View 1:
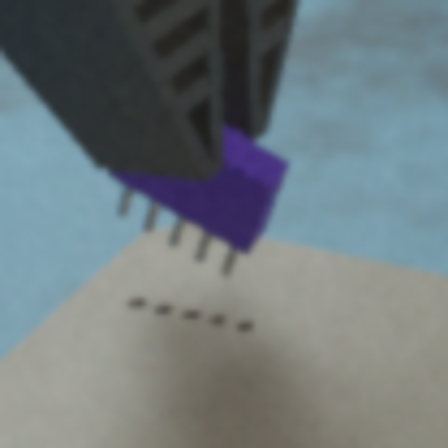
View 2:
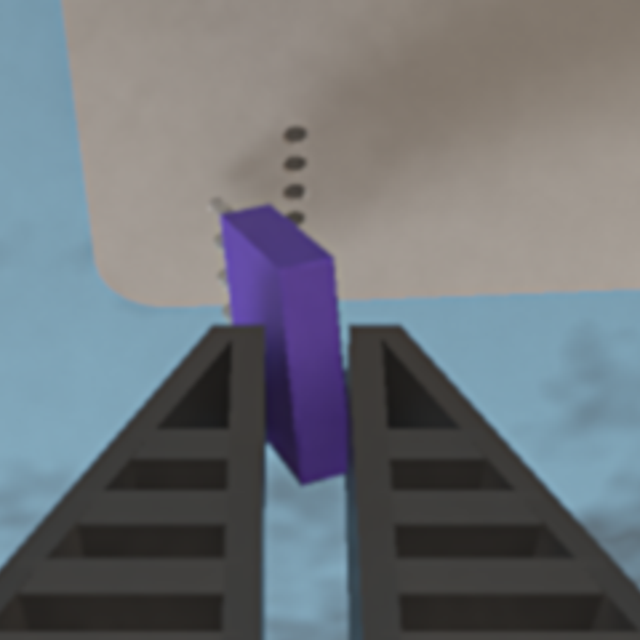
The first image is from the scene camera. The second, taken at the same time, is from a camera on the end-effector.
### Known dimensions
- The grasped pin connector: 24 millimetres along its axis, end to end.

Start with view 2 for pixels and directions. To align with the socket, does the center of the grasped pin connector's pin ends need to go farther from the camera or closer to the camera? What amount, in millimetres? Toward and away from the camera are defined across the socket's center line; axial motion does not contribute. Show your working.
View 2: tip at [224, 276], socket at [295, 193]
View 1: tip at [174, 242], socket at [191, 314]
Let g be the gap along the axis, d the offset away from view 2's camera, and s the offset to the right in view 2
s ≈ -7.0 mm
In view 2 it looks 7.0 mm out along the axis: 0.7 g + 0.72 d + 0.03 s = 7.0
In view 1 it looks -1.1 mm across the axis (right is positive): -0.86 d - 0.5 s = -1.1
Solving: g = 4.8 mm, d = 5.3 mm
Answer: closer, 5.3 mm
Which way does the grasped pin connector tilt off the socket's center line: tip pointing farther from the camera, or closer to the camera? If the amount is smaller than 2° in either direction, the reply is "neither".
farther
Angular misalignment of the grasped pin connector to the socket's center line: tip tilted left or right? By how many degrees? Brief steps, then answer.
Tip at [224, 276]
20 mm back along its center line: [301, 357]
If it were straight, that would be at [230, 456]
The difference has a component of 76.9 px right
At about 12.43 px/mm, that's 76.9 / 12.43 = 6.2 mm
Its back end leans asin(6.2 / 20) = 18° that way, so its tip points left
Answer: left, 18°
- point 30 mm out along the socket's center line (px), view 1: [168, 86]
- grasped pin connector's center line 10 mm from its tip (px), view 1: [188, 198]
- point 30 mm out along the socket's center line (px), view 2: [318, 464]
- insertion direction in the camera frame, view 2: [-0.05, -0.70, 0.71]
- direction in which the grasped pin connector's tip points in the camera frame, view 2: [-0.34, -0.28, 0.90]
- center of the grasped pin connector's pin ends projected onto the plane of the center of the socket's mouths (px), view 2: [222, 238]
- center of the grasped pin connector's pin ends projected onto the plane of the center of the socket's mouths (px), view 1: [177, 277]
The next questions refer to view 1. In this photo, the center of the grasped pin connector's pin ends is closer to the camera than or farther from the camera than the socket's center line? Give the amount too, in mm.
farther, 8.7 mm
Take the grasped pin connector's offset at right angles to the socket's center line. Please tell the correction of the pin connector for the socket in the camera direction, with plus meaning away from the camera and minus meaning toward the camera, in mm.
-8.7 mm
